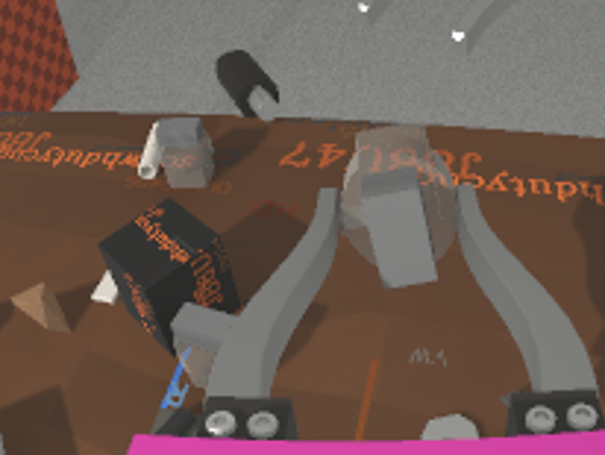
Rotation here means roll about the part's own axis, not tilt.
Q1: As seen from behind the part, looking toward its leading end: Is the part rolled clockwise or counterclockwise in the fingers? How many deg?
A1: 10.1° counterclockwise
